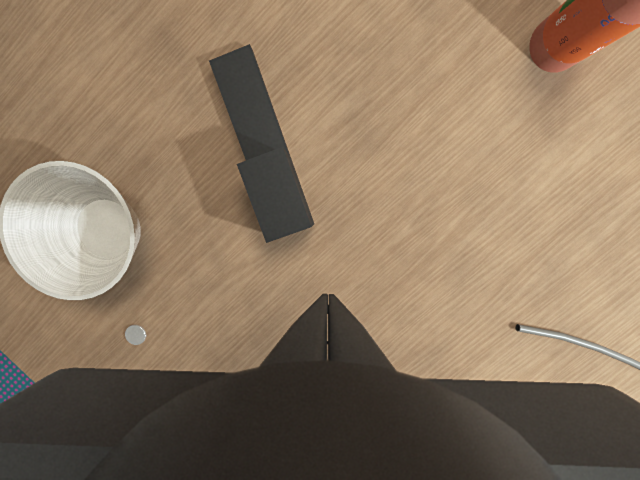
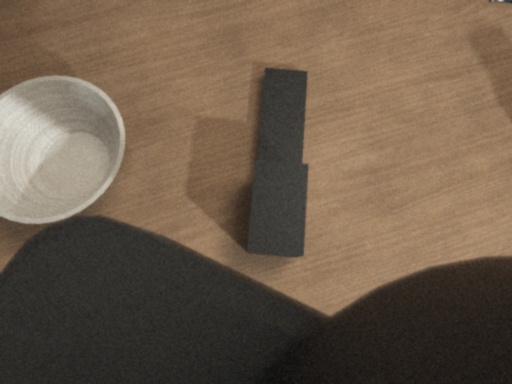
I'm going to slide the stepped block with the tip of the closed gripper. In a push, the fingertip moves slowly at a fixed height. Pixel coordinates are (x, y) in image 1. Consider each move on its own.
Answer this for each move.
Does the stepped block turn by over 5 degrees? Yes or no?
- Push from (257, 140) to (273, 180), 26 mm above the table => No
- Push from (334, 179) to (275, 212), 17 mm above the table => Yes
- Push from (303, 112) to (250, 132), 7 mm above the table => Yes
